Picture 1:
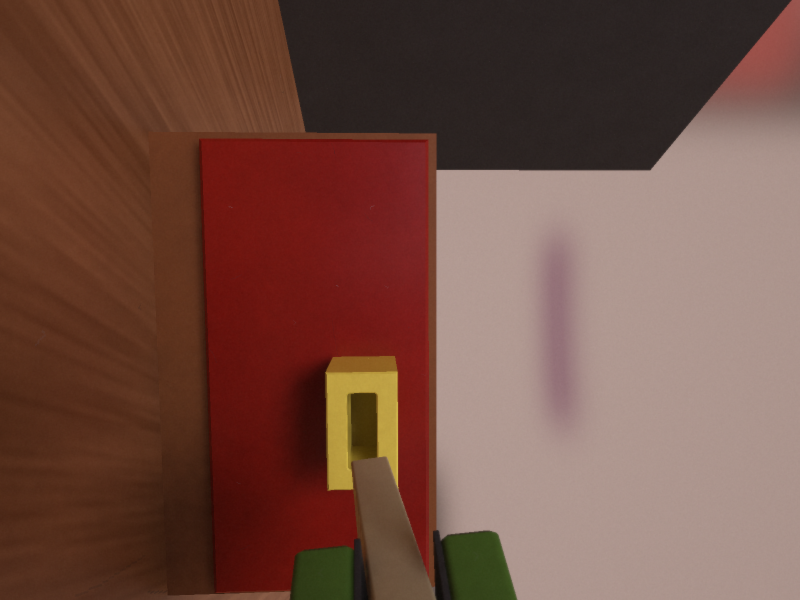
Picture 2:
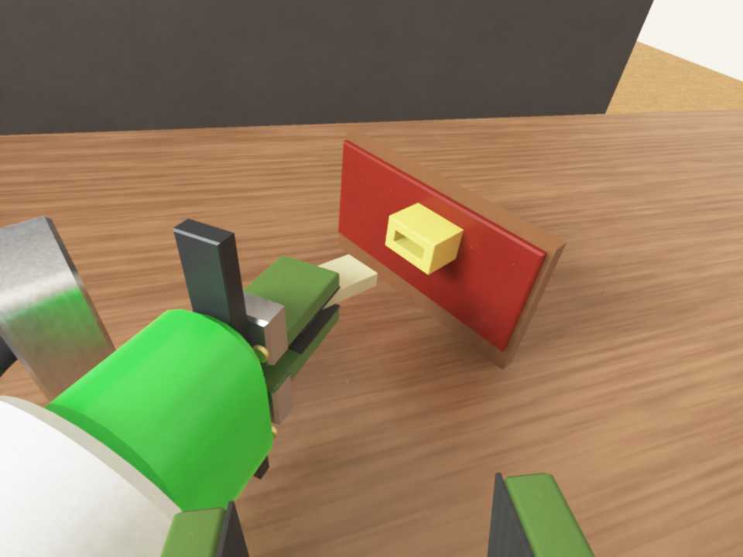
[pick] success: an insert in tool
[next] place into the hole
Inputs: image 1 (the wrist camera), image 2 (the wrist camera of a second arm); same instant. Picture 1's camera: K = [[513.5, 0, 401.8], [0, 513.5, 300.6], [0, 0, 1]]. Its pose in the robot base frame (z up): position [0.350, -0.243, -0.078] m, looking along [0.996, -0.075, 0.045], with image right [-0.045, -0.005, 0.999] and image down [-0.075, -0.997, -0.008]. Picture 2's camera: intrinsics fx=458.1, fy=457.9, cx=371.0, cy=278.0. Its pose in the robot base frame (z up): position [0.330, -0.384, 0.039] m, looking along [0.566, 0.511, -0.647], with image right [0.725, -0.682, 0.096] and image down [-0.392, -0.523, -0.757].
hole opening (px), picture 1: [362, 431]
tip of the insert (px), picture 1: [373, 508]
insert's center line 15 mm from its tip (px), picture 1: [384, 558]
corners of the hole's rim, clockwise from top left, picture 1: [346, 393], [376, 393], [377, 469], [347, 470]
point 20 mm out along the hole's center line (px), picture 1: [358, 466]
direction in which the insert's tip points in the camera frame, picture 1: [-0.16, -0.07, 0.98]
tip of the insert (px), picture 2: [361, 269]
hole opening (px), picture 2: [408, 245]
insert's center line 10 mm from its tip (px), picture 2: [343, 277]
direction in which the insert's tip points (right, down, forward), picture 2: [0.71, -0.30, 0.63]
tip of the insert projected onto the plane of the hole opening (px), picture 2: [413, 243]
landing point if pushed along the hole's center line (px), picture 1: [375, 443]
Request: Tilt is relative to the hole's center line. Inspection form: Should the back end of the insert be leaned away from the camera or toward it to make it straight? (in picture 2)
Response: The back end should be leaned 4.9° away from the camera.
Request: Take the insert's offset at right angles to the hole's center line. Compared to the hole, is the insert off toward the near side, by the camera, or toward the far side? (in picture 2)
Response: Toward the near side, 4.0 mm.
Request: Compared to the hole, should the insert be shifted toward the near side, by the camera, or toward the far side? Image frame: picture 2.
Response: Toward the far side, 4.0 mm.
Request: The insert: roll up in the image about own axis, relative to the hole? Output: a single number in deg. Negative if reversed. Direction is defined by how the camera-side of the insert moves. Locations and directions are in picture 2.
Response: +4.3
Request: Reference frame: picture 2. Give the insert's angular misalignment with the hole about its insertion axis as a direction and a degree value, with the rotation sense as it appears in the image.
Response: anticlockwise 4.3 deg
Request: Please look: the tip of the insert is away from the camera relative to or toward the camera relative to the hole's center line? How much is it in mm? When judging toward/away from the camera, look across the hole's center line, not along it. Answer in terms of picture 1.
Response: away, 2.6 mm
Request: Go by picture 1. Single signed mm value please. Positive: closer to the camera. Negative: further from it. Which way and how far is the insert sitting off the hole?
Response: -2.6
